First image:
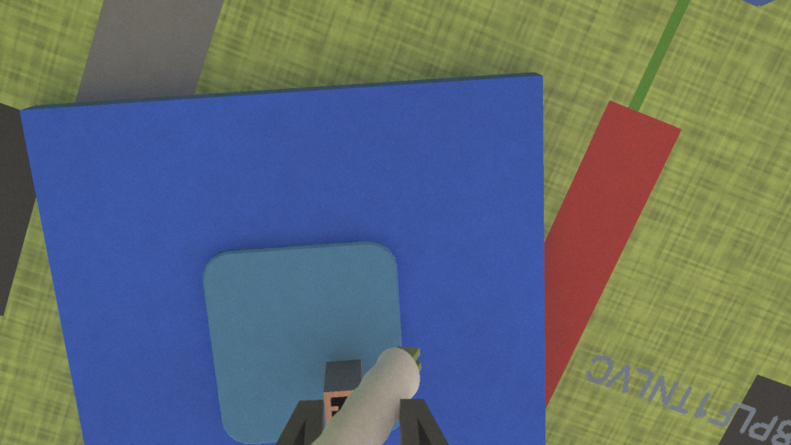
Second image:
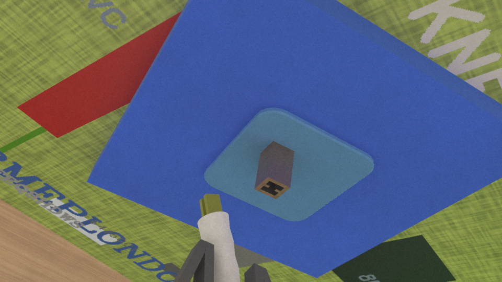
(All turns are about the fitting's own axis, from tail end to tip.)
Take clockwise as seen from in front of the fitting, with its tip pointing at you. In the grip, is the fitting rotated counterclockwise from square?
no
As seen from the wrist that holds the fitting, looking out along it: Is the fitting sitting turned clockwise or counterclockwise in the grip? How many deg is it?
5.9° counterclockwise
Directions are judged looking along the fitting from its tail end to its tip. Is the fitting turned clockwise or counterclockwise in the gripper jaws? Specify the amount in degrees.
5.9° counterclockwise
